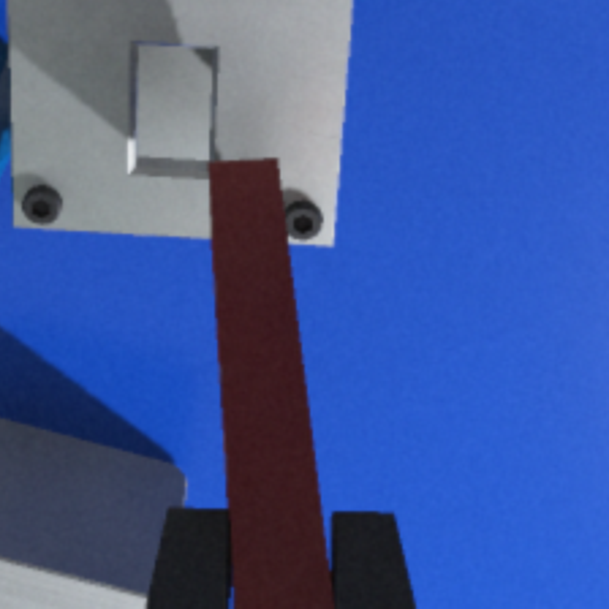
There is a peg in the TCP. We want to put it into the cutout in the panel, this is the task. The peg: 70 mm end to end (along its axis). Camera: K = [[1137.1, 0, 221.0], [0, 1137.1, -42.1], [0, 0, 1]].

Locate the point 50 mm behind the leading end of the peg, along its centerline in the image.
[271, 518]

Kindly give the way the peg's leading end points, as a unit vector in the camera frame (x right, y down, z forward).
[-0.06, -0.62, 0.78]

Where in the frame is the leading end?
[242, 198]

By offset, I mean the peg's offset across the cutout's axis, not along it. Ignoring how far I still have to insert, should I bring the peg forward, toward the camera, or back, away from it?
I should bring it forward.

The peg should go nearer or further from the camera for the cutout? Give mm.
Nearer, 8.3 mm.

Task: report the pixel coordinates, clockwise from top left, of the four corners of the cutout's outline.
[135, 46], [212, 51], [207, 174], [133, 169]

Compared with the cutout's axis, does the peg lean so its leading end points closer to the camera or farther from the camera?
closer

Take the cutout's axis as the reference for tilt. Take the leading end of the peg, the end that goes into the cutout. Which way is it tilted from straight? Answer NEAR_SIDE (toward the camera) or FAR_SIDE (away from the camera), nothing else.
NEAR_SIDE

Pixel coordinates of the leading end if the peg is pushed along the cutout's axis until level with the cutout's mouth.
[244, 165]

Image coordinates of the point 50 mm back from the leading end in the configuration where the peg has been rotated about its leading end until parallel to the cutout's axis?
[230, 426]

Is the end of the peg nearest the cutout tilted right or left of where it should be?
left

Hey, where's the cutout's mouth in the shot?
[172, 111]

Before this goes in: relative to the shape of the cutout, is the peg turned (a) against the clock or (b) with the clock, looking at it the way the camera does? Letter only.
a

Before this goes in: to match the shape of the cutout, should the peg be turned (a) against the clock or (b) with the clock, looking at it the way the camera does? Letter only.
b

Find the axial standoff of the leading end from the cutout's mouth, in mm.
10.3 mm

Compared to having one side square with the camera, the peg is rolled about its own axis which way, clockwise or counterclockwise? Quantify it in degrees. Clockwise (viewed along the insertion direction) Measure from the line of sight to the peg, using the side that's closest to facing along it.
clockwise, 3°
